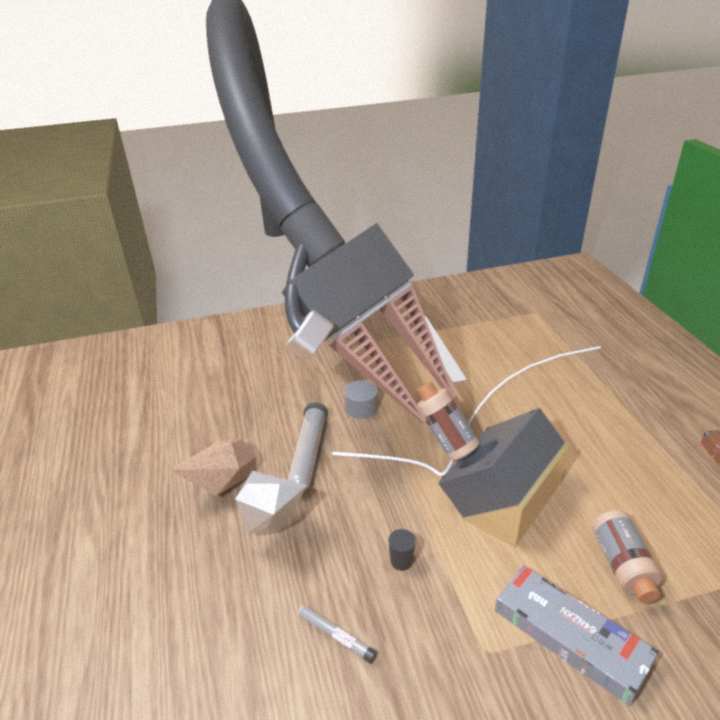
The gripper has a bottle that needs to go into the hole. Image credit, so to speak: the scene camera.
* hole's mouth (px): [477, 453]
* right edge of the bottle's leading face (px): [478, 444]
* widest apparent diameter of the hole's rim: 45 px
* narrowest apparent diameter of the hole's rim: 12 px
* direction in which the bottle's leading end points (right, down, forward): [0.53, 0.85, 0.00]
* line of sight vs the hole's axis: 75.0°
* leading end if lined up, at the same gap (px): [476, 452]
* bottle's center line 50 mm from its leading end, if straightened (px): [434, 410]
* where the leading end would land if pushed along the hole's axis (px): [466, 453]
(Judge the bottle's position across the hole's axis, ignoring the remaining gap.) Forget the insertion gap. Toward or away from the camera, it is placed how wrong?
Too far away from the camera
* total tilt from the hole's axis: 4.4°
